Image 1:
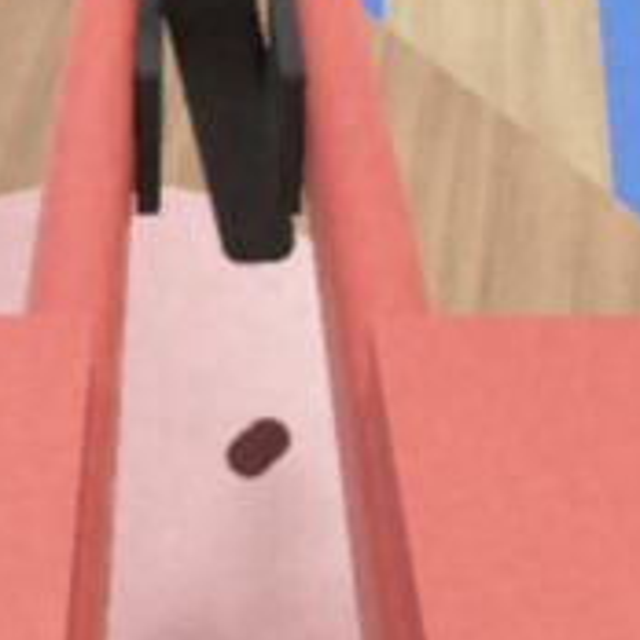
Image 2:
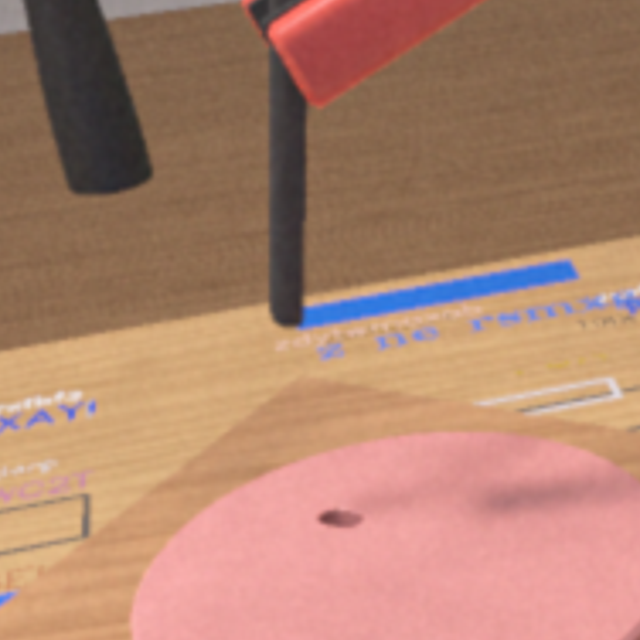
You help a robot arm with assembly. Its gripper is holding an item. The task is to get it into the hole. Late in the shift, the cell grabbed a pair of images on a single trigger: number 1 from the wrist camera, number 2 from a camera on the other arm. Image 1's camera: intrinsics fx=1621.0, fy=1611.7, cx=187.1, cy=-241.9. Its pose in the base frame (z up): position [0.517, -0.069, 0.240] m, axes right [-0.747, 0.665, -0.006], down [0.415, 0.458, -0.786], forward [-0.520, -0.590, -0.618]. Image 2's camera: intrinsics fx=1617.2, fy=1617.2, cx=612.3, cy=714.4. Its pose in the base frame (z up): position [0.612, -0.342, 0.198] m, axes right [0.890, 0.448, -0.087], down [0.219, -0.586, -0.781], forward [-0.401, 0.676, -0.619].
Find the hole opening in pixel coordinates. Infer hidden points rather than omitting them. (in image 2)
(340, 517)
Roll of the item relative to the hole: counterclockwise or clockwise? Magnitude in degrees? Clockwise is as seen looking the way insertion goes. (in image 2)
42° clockwise
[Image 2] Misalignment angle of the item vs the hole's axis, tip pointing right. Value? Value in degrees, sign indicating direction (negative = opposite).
-12
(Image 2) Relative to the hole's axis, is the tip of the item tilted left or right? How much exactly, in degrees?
12° left
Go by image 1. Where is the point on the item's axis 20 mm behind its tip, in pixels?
(242, 161)
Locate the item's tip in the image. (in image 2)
(286, 317)
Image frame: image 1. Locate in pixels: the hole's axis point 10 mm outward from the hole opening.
(260, 404)
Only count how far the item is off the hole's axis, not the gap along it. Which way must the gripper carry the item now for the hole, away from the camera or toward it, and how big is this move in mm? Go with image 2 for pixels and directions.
Away from the camera, 1.0 mm.
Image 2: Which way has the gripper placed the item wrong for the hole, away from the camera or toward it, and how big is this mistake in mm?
Toward the camera, 1.0 mm.
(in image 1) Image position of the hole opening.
(258, 447)
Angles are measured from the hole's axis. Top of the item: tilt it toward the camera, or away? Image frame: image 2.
Away
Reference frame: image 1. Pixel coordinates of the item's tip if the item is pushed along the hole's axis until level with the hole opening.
(252, 434)
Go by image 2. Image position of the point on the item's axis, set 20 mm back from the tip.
(287, 202)
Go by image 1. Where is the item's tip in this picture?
(258, 243)
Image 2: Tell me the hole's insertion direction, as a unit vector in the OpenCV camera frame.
[0.09, 0.78, 0.62]
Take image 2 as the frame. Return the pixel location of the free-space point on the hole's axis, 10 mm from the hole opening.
(330, 470)
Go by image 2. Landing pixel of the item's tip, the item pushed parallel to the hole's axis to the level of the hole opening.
(332, 522)
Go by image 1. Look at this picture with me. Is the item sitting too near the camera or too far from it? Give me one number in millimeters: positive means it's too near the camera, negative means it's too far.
-1.7 mm
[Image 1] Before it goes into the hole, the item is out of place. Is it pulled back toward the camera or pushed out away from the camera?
Pushed out
